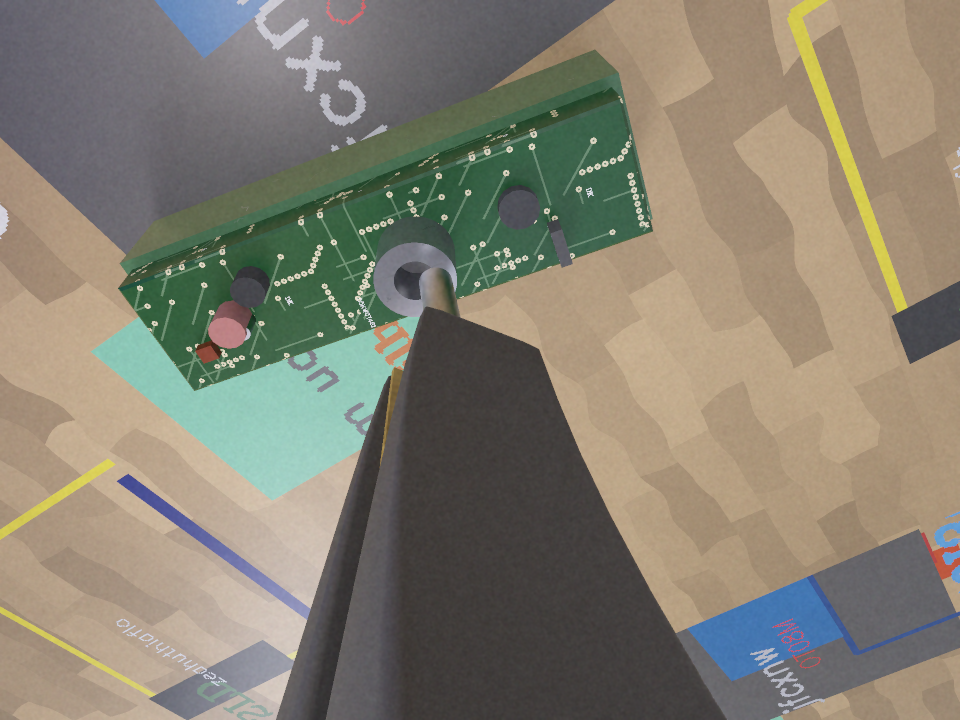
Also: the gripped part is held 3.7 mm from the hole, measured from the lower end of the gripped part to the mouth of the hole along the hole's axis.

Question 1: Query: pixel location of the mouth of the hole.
(415, 281)
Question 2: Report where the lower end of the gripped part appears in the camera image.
(435, 282)
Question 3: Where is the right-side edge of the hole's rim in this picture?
(437, 281)
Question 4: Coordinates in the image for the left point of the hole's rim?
(393, 280)
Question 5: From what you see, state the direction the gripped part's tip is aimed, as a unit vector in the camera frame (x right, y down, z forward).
[-0.15, -0.59, 0.79]
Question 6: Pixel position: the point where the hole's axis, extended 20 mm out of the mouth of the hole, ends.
(413, 341)
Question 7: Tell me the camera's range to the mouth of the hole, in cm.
12.7 cm
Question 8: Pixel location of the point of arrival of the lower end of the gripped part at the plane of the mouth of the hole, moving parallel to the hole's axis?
(435, 272)
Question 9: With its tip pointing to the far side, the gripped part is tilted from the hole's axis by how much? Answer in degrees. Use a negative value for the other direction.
-3
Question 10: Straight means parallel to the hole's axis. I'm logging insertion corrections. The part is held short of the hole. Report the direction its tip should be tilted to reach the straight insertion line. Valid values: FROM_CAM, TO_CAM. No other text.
FROM_CAM
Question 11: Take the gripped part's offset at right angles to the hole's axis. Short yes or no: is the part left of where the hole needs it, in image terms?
No
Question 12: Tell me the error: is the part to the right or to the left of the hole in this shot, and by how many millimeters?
To the right, 4 millimeters
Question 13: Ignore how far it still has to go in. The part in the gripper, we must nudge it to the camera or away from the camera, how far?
Away from the camera, 2 mm.
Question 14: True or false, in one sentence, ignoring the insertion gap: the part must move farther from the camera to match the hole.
True, it must move farther from the camera.
